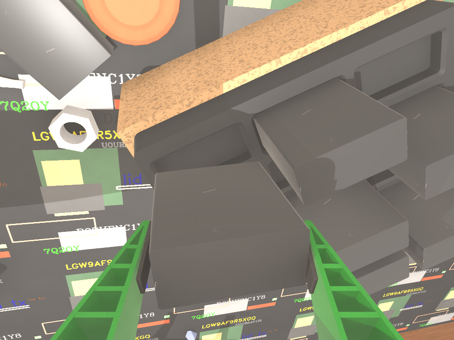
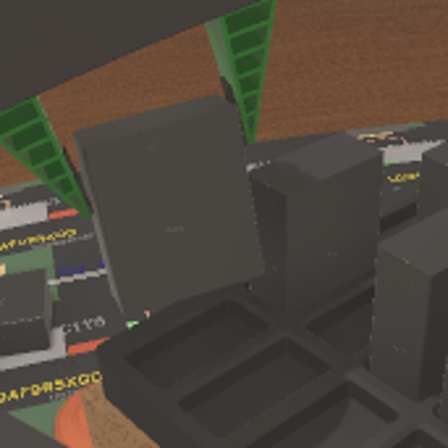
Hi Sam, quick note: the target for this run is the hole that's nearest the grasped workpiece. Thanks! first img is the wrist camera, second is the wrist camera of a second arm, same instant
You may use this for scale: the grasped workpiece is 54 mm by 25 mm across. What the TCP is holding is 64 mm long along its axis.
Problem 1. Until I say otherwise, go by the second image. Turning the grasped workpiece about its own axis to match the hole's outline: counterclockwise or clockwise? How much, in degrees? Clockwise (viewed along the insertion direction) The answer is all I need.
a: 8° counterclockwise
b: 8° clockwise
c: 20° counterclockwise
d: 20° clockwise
c
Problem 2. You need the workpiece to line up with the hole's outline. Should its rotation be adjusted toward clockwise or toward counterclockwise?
It should be adjusted toward counterclockwise.
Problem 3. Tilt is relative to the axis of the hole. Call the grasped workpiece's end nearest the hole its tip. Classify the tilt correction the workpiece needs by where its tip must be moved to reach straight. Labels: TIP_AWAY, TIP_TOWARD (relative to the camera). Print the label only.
TIP_AWAY
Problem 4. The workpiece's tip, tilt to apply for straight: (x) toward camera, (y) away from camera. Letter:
y
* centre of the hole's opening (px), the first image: [204, 161]
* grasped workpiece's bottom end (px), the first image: [210, 188]
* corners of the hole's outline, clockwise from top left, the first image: [152, 164], [240, 124], [253, 158], [172, 195]
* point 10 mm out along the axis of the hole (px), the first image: [208, 170]
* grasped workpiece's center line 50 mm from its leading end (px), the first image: [226, 245]
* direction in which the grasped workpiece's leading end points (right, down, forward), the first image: [-0.17, -0.38, 0.91]
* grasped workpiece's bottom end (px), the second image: [186, 282]
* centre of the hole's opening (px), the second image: [197, 337]
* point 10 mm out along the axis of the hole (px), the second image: [195, 317]
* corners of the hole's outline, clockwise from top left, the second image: [121, 353], [230, 293], [272, 322], [160, 386]
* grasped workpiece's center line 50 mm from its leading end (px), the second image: [160, 156]
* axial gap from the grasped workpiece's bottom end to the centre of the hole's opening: 27.1 mm
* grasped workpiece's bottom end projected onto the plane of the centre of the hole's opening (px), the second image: [192, 339]
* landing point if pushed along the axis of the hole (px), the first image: [201, 162]
